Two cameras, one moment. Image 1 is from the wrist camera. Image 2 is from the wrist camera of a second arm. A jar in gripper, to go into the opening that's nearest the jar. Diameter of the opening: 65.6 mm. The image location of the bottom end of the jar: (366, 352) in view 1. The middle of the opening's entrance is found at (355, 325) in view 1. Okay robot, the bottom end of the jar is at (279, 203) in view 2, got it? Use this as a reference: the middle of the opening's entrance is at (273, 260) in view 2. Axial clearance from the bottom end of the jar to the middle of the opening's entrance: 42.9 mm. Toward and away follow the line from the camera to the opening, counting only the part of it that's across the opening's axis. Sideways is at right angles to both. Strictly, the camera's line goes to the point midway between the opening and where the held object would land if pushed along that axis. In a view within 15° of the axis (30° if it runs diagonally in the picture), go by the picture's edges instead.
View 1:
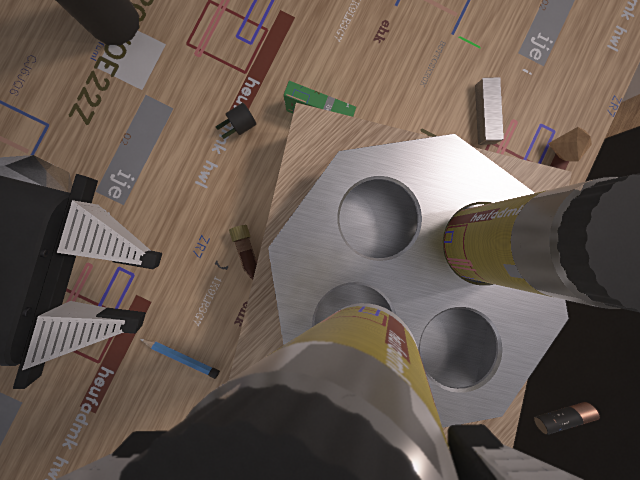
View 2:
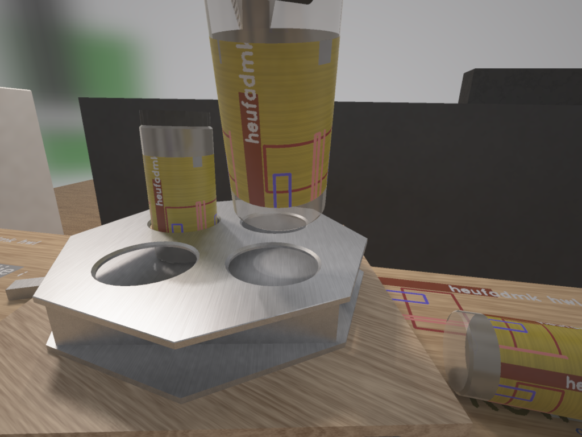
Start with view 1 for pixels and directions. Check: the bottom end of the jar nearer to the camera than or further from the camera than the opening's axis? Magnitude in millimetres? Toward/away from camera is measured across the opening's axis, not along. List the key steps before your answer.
View 1: leading end at (366, 352), opening at (355, 325)
View 2: leading end at (279, 203), opening at (273, 260)
Let g be the gap along the axis, d the offset away from view 1's camera, and s the offset to the right in view 1
s ≈ -1.6 mm
In view 1 it looks 17.7 mm out along the axis: 0.34 g + 0.94 d + 0.01 s = 17.7
In view 2 it looks 38.7 mm out along the axis: 0.9 g + 0.29 d + 0.34 s = 38.7
Solving: g = 42.5 mm, d = 3.5 mm
Answer: Further, 3.5 mm
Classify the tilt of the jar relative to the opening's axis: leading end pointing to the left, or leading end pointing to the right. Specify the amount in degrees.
Right, 13°
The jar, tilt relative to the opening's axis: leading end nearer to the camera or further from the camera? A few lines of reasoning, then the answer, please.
Leading end at (366, 352)
50 mm back along its center line: (354, 386)
If it were straight, that would be at (391, 402)
The difference has a component of 27.8 px nearer to the camera
At about 2.28 px/mm, that's 27.8 / 2.28 = 12.2 mm
Its rear end leans asin(12.2 / 50) = 14° that way, so its leading end points further from the camera
Answer: Further
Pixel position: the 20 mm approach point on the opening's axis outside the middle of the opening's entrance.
(359, 334)
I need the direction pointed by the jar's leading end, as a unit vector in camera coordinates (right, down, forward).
[0.29, 0.13, 0.95]
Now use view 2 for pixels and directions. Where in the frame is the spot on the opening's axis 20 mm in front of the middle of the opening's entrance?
(273, 235)
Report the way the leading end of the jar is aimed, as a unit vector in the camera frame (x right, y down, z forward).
[0.00, 0.79, 0.61]
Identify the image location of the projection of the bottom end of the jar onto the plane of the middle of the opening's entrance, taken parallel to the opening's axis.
(278, 260)
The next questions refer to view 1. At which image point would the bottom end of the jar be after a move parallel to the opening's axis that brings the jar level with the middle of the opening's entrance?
(355, 329)
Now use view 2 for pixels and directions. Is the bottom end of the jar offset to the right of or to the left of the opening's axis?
Right
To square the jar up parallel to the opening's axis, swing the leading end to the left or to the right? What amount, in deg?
Left, 2°
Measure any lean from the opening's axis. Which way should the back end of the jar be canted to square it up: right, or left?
It should be canted right.
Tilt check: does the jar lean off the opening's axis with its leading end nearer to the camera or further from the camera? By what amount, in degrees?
Further, 19°
